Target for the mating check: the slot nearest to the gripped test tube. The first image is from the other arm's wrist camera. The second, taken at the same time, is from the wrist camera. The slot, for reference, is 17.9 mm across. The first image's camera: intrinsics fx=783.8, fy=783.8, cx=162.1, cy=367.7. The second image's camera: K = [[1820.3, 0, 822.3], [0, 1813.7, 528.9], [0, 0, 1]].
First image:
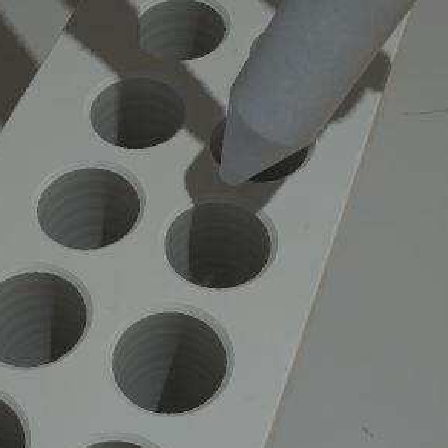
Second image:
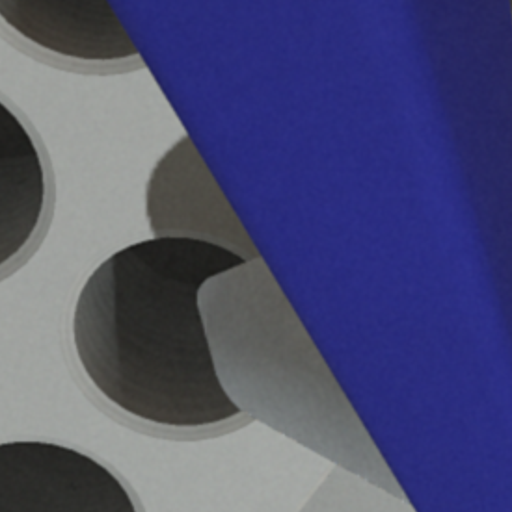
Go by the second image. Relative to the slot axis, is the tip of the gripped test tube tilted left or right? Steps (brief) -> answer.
Tip at (217, 297)
10 mm back along its center line: (277, 326)
If it were straight, that would be at (213, 338)
The difference has a component of 62.7 px right
At about 13.16 px/mm, that's 62.7 / 13.16 = 4.8 mm
Its rear end leans asin(4.8 / 10) = 29° that way, so its tip points left
So: Left
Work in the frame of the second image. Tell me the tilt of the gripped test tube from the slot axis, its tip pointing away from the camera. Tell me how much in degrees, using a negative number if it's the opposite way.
9
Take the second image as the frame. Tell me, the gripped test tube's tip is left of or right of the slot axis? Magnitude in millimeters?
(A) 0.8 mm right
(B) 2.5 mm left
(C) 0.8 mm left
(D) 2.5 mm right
D
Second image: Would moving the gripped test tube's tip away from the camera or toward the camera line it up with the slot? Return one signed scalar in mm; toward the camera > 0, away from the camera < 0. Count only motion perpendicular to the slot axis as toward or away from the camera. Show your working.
The second image: tip at (217, 297), slot at (180, 337)
The first image: tip at (229, 177), slot at (217, 240)
Let g be the gap along the axis, d the offset away from the second image's camera, and s the offset to the right in the second image
s ≈ 2.5 mm
In the second image it looks -3.9 mm out along the axis: 0.35 g + 0.94 d - 0.02 s = -3.9
In the first image it looks 10.1 mm out along the axis: 0.6 g - 0.79 d + 0.14 s = 10.1
Solving: g = 7.3 mm, d = -6.8 mm
So: -6.8
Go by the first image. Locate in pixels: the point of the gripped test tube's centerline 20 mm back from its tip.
(297, 75)
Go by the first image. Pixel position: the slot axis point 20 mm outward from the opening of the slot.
(222, 156)
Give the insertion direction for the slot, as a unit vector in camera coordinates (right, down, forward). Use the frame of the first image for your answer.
[0.03, 0.46, 0.89]
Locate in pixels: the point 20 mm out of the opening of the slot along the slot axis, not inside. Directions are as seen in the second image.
(167, 425)
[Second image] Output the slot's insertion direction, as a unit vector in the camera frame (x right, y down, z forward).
[-0.25, -0.44, 0.86]
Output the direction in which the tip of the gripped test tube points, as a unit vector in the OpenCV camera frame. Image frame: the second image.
[-0.70, -0.32, 0.64]
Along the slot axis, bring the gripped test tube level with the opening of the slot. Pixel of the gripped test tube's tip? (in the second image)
(220, 269)
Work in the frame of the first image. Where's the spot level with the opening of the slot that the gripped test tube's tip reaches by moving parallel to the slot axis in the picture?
(227, 206)
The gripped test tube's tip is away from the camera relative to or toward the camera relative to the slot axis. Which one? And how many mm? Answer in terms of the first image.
7.2 mm away
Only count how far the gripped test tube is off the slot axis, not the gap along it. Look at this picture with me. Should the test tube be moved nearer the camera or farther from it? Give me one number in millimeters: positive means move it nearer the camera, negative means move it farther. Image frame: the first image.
+7.2 mm
